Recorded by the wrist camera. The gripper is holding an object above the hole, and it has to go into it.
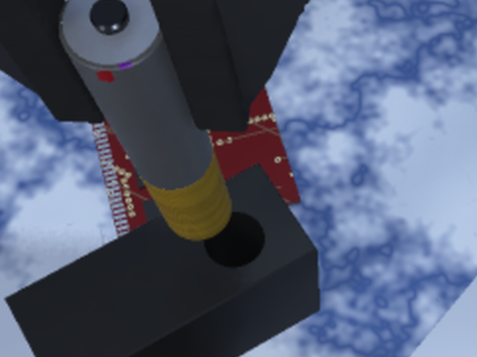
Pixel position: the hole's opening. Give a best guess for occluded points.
(234, 239)
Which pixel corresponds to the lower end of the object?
(198, 209)
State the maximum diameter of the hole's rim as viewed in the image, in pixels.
61
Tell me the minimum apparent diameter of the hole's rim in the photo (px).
55
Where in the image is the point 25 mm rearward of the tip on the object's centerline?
(165, 137)
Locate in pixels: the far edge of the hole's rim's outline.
(225, 213)
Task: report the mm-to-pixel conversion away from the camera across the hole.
3.8
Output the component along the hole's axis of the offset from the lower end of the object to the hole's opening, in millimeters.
17
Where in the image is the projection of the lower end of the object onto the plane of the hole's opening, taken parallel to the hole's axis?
(214, 249)
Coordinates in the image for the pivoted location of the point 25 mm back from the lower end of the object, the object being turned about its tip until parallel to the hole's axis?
(167, 129)
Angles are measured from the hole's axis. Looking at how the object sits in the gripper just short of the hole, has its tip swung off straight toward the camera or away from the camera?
Its tip has swung 3° away from the camera.
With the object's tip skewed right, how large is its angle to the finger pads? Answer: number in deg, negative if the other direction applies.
0
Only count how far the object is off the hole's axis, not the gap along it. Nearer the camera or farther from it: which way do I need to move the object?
Farther from it.
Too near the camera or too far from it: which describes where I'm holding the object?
Too near the camera.
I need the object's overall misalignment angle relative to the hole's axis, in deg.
4
